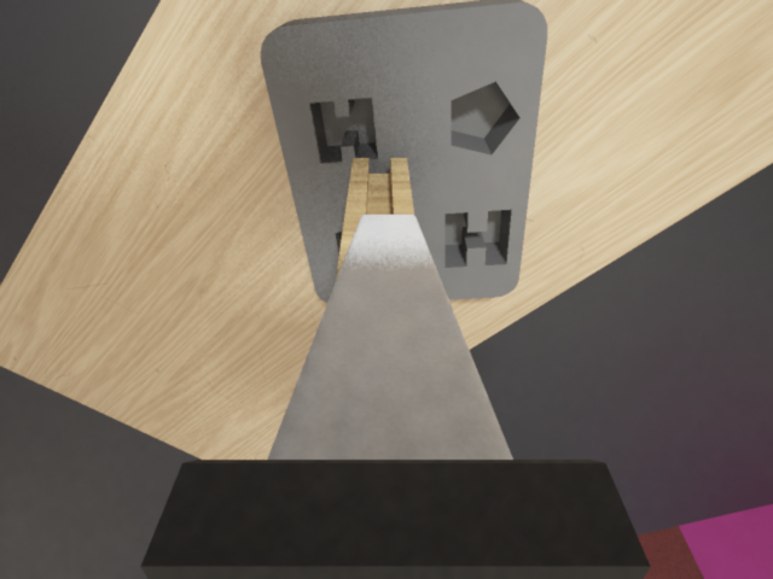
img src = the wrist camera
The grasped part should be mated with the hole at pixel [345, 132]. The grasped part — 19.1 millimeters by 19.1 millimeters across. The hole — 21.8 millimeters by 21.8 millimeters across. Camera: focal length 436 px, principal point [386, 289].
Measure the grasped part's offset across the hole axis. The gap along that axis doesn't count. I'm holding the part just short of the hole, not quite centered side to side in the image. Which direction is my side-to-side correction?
Leftward.
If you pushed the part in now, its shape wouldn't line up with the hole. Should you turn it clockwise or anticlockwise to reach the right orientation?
Turn it anticlockwise.
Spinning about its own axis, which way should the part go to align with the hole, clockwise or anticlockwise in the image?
It should go anticlockwise.
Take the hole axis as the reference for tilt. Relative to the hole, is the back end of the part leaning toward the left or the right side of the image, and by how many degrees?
Toward the right side, 2 degrees
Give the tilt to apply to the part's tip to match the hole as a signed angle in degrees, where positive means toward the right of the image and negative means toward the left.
+2°
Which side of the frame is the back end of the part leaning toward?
Right
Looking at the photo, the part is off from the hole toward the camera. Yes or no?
No
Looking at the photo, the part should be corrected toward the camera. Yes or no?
Yes
